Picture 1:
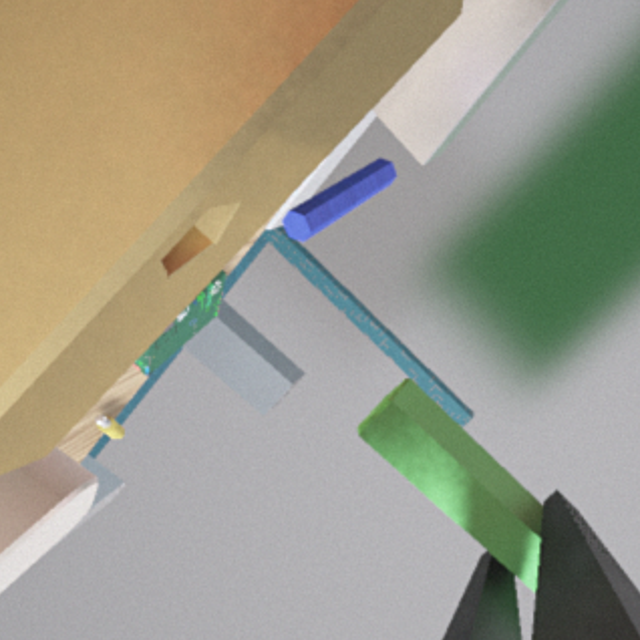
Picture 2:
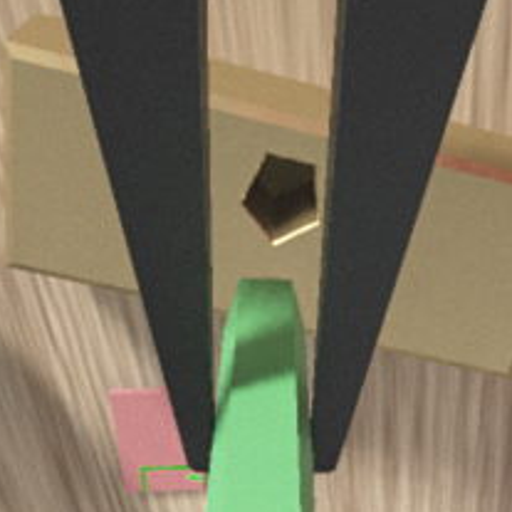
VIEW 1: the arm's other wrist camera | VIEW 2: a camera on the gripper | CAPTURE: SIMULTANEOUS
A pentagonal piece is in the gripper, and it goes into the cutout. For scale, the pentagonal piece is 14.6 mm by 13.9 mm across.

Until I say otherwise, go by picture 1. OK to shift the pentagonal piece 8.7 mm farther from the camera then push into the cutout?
Not yet. That move goes the wrong way. Roll the pentagonal piece 12° clockwise, as seen from its tail end. Move the pentagonal piece 8.7 mm closer to the camera. Then guide it straight in.
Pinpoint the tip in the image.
(378,405)
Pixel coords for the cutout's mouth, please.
(199,239)
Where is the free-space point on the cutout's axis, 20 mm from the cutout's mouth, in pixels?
(304,336)
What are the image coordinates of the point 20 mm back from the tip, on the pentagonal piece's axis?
(458,478)
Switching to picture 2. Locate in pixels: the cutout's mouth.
(282,198)
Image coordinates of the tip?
(265,314)
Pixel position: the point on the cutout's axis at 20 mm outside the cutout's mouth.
(283,232)
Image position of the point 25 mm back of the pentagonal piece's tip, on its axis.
(263,378)
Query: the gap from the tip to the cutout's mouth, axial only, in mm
36.5
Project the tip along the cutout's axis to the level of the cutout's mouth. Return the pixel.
(266,242)
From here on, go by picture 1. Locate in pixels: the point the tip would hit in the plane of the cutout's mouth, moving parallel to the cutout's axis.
(209,250)
